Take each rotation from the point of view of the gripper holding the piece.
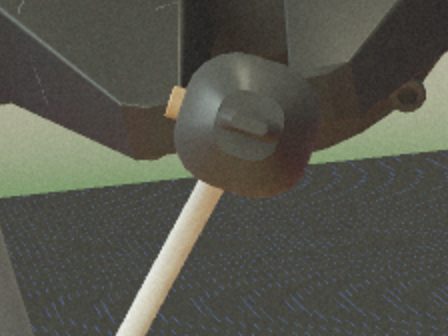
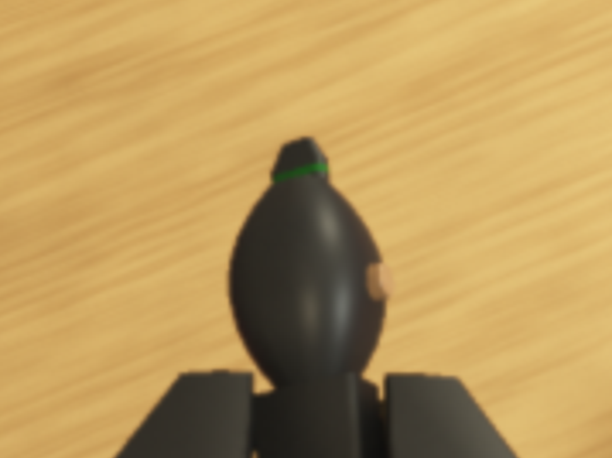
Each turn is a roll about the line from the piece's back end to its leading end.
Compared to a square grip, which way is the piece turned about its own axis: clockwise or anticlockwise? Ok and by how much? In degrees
Anticlockwise, 29 degrees
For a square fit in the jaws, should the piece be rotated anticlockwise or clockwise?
Clockwise
